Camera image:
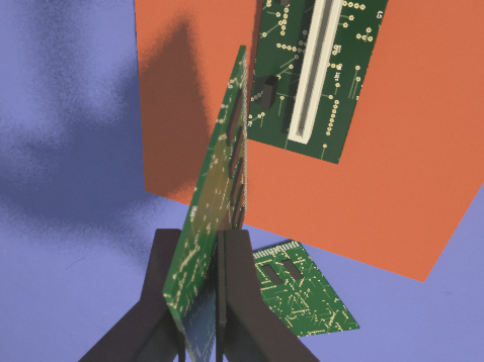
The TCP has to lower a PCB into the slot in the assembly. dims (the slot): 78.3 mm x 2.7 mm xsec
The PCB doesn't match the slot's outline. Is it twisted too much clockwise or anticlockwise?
anticlockwise
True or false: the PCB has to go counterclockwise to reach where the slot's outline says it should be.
False.
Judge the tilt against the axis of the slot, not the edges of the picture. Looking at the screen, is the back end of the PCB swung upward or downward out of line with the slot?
downward
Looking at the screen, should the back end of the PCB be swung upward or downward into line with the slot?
upward
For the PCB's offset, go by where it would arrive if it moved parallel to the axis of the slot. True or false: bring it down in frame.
False
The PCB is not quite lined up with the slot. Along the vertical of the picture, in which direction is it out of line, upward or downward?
Downward
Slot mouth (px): [319, 37]
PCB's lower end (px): [244, 143]
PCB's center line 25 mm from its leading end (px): [227, 206]
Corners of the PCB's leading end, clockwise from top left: [240, 49], [246, 50], [247, 204], [243, 204]
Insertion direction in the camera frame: [0.38, -0.63, 0.67]
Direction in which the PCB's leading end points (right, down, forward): [0.23, -0.86, 0.46]
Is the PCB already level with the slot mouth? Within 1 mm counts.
No
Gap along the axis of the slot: 35.7 mm
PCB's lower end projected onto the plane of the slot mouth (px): [276, 96]
